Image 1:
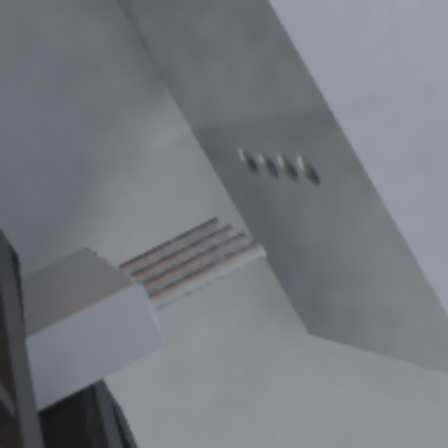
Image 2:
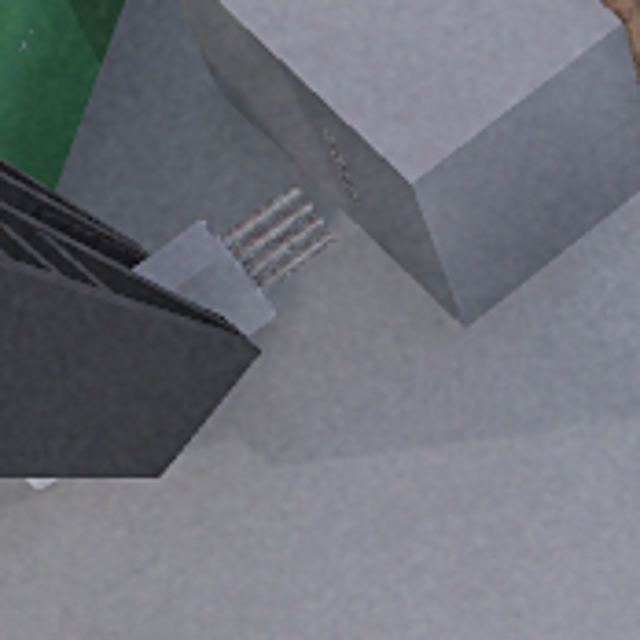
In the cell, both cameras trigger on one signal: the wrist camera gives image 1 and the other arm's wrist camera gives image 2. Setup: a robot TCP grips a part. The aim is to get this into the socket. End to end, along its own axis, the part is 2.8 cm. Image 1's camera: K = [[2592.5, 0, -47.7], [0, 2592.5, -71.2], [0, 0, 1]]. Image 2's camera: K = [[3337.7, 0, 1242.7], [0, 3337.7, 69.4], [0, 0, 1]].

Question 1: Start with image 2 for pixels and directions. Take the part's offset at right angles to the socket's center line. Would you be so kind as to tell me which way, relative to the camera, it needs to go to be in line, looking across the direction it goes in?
Away from the camera
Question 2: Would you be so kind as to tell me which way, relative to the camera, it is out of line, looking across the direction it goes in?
Toward the camera
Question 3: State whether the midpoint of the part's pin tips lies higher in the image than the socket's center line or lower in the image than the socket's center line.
lower
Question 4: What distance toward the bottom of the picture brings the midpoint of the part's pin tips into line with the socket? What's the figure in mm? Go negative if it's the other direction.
-1.5
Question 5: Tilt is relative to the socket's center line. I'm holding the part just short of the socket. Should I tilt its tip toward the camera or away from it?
Away from the camera.
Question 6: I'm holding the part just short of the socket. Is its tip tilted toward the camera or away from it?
Toward the camera.
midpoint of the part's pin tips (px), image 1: (240, 236)
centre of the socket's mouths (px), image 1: (277, 166)
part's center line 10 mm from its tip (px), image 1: (69, 322)
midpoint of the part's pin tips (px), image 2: (315, 212)
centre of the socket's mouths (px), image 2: (341, 168)
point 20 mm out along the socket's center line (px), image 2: (120, 334)
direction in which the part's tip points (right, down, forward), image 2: [0.76, -0.60, 0.26]
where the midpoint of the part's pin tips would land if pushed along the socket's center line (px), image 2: (356, 181)
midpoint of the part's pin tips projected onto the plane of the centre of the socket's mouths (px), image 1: (297, 197)
